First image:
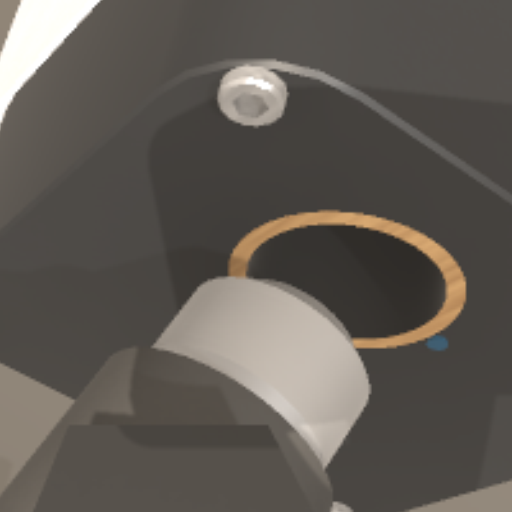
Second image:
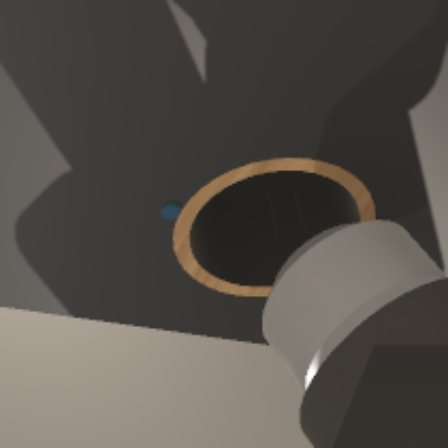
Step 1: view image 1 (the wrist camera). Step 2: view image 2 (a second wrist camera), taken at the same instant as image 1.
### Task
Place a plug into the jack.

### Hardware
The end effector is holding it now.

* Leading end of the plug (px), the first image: [291, 330]
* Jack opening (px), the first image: [344, 285]
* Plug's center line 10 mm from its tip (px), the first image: [236, 409]
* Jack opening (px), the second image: [276, 232]
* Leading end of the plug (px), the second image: [324, 271]
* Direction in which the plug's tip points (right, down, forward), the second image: [-0.57, -0.66, 0.49]
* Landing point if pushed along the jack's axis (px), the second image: [313, 226]
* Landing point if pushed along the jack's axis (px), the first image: [301, 274]
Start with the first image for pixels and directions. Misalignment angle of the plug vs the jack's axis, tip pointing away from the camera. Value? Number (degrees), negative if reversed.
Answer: +3
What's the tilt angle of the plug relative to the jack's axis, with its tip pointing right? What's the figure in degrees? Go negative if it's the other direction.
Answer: +21
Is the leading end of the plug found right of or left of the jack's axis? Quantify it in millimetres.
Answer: 4.1 mm left
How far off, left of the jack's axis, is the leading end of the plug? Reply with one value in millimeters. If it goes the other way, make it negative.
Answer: +4.1
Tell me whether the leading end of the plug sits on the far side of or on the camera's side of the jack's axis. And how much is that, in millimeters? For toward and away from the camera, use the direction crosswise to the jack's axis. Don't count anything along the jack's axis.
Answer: 0.6 mm to the camera's side
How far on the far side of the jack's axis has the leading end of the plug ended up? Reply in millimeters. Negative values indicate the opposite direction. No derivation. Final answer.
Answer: -0.6
